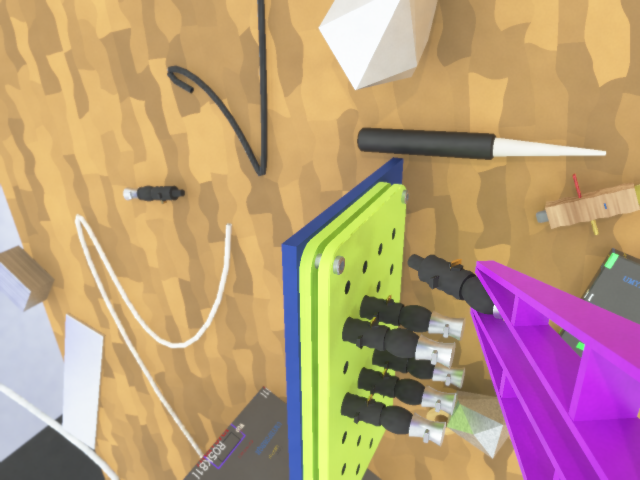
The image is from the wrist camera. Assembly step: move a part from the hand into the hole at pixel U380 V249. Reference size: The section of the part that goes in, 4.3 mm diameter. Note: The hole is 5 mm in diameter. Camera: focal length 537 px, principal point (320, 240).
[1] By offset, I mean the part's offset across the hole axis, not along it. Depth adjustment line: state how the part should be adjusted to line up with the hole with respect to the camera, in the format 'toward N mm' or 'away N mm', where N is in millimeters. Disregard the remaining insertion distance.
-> away 38.2 mm
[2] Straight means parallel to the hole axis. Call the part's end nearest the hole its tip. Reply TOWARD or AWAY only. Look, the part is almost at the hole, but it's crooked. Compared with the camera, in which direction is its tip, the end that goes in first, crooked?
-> AWAY
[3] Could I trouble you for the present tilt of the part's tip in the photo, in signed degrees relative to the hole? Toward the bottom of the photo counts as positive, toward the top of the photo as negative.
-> -12°
